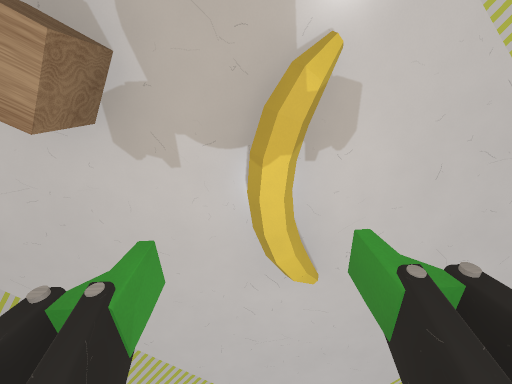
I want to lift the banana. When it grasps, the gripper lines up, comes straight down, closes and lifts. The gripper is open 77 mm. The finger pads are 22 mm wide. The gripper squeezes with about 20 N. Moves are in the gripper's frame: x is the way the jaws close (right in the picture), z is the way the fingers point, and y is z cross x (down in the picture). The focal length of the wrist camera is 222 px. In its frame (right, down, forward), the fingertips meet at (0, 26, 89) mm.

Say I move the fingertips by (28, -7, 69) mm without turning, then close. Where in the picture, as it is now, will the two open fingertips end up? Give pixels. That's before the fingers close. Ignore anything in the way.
(237, 182) and (350, 177)

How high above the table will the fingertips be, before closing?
6 mm

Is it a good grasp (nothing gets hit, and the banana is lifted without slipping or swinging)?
Yes

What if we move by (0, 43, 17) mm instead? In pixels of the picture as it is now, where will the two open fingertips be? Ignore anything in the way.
(188, 302) and (327, 294)

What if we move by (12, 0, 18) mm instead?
(198, 235) and (359, 227)
